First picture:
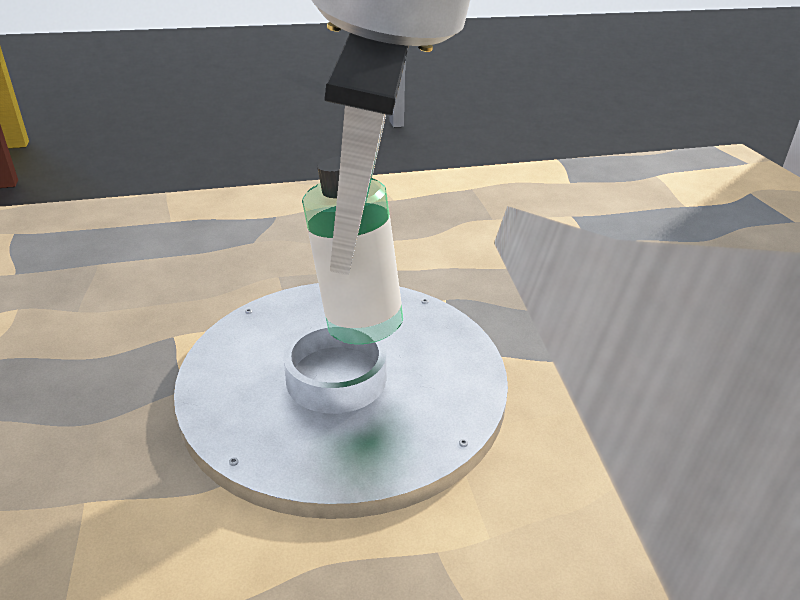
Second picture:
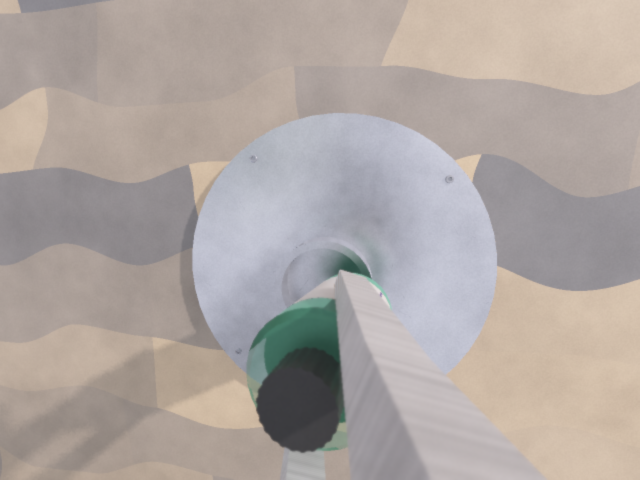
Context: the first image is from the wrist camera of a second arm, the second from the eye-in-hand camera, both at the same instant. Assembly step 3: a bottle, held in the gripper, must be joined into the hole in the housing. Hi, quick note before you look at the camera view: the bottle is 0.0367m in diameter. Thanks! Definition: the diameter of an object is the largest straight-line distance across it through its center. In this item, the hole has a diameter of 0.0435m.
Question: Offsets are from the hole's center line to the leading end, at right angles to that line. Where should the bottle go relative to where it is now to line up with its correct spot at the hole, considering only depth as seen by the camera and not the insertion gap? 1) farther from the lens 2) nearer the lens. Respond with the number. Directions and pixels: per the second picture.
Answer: 2
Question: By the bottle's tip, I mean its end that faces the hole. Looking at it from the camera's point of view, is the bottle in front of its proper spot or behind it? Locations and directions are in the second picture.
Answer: behind
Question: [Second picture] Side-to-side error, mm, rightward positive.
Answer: 15.4 mm
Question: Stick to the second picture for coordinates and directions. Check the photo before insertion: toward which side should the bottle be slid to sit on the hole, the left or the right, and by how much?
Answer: The left, 15.4 mm
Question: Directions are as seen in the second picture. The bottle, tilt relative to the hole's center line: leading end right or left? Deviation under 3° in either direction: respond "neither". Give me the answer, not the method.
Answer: right
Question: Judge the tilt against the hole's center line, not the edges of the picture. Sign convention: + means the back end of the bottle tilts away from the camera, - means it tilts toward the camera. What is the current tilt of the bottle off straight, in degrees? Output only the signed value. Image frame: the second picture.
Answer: -4
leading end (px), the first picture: (366, 324)
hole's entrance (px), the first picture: (335, 353)
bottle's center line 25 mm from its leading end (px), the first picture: (358, 279)
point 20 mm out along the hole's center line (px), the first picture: (333, 320)
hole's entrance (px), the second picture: (322, 290)
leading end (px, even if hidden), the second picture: (350, 312)
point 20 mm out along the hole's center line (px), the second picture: (317, 302)
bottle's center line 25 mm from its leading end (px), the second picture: (341, 328)
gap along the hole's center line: 18.4 mm
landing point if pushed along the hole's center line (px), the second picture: (351, 299)
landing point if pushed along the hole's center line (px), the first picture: (366, 354)
